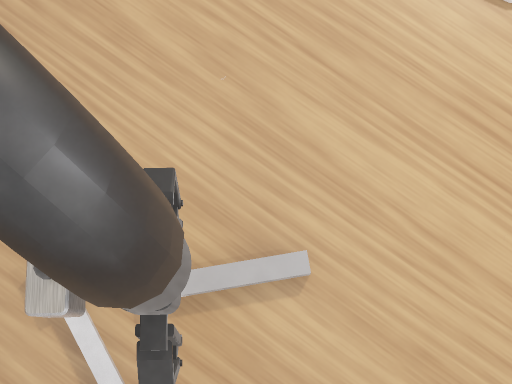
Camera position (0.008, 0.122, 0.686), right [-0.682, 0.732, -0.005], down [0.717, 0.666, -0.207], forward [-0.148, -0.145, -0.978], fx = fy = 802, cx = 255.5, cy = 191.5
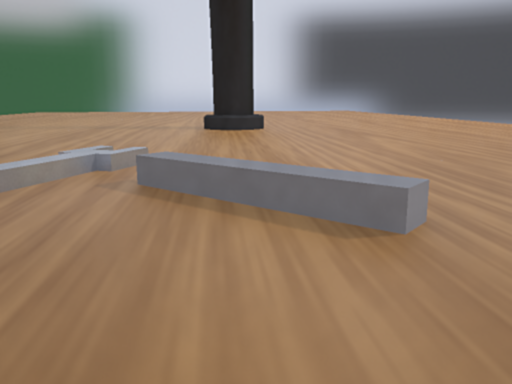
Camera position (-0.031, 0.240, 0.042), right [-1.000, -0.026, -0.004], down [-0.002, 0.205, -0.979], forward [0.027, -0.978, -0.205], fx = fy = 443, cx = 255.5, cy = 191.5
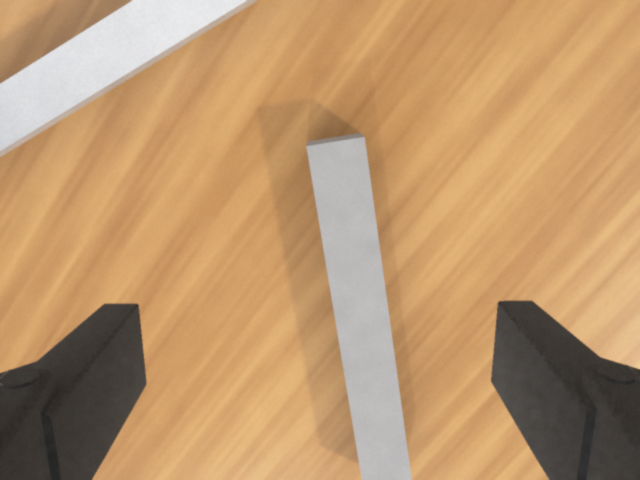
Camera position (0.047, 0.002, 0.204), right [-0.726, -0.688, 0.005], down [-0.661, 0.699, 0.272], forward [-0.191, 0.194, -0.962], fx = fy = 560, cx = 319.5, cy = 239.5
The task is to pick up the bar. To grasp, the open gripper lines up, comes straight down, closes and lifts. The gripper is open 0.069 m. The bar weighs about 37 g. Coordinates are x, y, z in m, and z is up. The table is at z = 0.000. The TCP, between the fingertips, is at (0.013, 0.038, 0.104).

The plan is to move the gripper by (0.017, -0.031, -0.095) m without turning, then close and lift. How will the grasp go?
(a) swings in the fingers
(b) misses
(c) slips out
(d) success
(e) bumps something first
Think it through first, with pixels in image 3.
Open fingertips: (243, 126) and (444, 125)
Their height above the table: 0.009 m
Way in: clear.
The fingers overlap it by 0.006 m from their tips.
Width at the pads: 0.019 m
Once gripped, the pads press on it head-on.
Weight: about 37 g
Center of mass: (362, 321), 0.068 m horizontally from the middle of where it's gripped
The pads can hold that.
Answer: d

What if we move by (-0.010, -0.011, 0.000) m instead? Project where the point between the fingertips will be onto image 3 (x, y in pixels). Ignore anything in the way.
(394, 340)

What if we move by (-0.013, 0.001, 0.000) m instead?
(361, 386)

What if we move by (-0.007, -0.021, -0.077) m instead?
(378, 209)
